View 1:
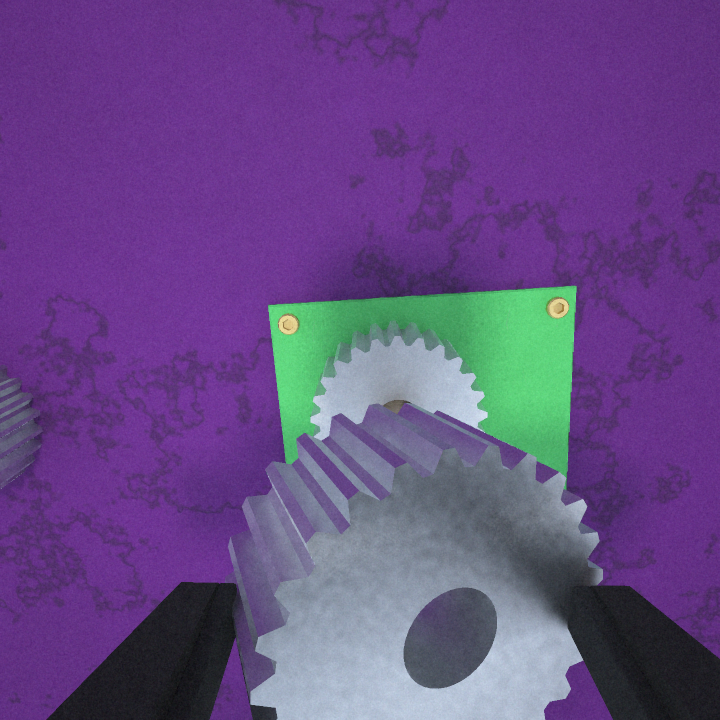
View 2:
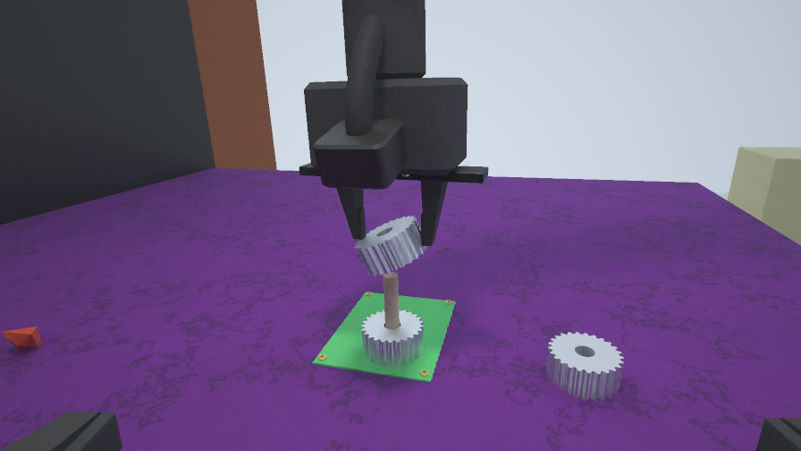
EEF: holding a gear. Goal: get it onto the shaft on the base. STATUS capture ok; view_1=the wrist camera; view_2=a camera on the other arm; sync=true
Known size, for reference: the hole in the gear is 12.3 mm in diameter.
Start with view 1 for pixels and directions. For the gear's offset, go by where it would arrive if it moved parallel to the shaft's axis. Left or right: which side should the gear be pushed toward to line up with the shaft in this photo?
right

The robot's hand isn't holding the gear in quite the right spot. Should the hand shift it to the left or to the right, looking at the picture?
It should shift it to the right.

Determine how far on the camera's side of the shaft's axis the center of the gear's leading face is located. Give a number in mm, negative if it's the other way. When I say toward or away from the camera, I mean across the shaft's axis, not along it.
2.7

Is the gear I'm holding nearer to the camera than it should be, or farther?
It's nearer than it should be.

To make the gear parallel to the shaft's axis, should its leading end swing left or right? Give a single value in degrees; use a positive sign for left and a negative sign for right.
-22.8

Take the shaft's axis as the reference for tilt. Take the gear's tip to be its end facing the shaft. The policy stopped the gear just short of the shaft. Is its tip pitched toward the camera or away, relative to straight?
Its tip is pitched away from the camera.
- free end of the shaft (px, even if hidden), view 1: (413, 507)
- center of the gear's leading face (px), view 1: (380, 549)
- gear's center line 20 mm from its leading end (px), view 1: (452, 638)
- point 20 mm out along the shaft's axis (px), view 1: (426, 586)
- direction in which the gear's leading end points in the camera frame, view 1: [-0.37, -0.15, 0.92]
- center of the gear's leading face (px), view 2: (397, 257)
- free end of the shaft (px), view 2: (390, 275)
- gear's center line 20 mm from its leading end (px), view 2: (384, 231)
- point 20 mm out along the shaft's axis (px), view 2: (389, 248)
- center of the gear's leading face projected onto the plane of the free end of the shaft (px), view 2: (397, 277)
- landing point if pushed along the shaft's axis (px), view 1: (377, 497)
